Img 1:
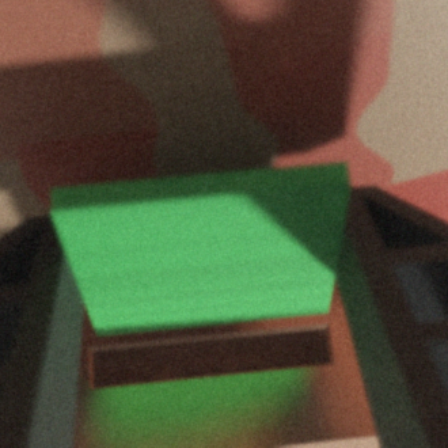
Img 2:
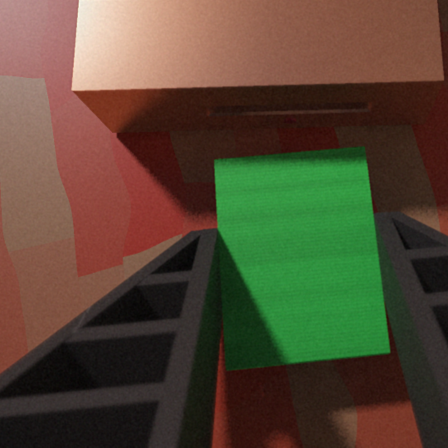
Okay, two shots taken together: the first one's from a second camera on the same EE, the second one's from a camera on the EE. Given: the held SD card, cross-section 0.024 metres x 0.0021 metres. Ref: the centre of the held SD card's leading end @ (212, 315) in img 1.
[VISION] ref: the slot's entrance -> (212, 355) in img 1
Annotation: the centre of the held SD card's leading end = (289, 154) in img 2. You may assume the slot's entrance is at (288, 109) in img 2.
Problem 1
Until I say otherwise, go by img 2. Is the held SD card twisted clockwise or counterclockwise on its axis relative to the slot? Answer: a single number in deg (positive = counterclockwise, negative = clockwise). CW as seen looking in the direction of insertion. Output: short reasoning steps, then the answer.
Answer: Across its leading end, its midline runs from (215, 160) to (364, 147)
Matched to the slot, that would run from (215, 161) to (364, 147)
So it's rolled about 1° clockwise
So: -1
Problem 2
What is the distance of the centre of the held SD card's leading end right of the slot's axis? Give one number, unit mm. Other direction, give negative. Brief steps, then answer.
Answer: Leading end at (289, 154), slot at (288, 109)
Gap along the axis ≈ 6.9 mm
Pushed straight in, it lands at (289, 113)
Its miss has a component of 0.6 px right
Scale that way ≈ 6.19 px/mm
Offset = 0.6 / 6.19 = 0.1 mm
So: +0.1
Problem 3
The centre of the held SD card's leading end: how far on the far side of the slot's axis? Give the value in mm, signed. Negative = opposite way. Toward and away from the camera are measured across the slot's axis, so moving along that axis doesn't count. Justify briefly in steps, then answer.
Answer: Img 2: leading end at (289, 154), slot at (288, 109)
Img 1: leading end at (212, 315), slot at (212, 355)
Let g be the gap along the axis, d the offset away from img 2's camera, and s the offset to the right in img 2
s ≈ 0.1 mm
In img 2 it looks 7.2 mm out along the axis: 0.94 g + 0.34 d = 7.2
In img 1 it looks 4.1 mm out along the axis: 0.3 g + 0.94 d - 0.18 s = 4.1
Solving: g = 6.9 mm, d = 2.2 mm
So: +2.2
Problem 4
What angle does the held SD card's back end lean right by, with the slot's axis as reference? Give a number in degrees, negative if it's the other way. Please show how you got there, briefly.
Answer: Leading end at (289, 154)
30 mm back along its center line: (307, 348)
If it were straight, that would be at (292, 349)
The difference has a component of 14.3 px right
At about 6.78 px/mm, that's 14.3 / 6.78 = 2.1 mm
Its back end leans asin(2.1 / 30) = 4° that way, so its leading end points left
So: +4
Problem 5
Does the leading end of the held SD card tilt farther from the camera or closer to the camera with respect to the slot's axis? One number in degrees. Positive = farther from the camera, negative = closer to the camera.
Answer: +1
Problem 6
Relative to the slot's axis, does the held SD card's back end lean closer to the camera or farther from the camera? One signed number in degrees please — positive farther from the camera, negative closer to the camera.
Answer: -1
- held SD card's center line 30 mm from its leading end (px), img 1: (201, 195)
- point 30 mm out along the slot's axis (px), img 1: (226, 248)
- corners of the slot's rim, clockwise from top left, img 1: (91, 350), (325, 327), (331, 361), (93, 385)
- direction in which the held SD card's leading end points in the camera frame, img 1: [0.00, 0.51, 0.86]
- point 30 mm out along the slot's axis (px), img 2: (291, 300)
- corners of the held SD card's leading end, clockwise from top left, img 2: (214, 158), (364, 145), (363, 149), (215, 162)
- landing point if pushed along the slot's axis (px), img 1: (210, 336)
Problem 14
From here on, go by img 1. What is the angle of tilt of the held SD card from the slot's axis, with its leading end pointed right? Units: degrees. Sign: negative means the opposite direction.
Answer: +4
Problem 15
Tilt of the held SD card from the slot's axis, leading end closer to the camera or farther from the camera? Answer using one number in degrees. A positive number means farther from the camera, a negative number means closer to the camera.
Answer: +1
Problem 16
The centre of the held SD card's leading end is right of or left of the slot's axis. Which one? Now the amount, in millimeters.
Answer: left, 0.5 mm
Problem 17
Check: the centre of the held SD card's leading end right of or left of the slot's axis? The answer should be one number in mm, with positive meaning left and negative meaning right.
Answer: +0.5
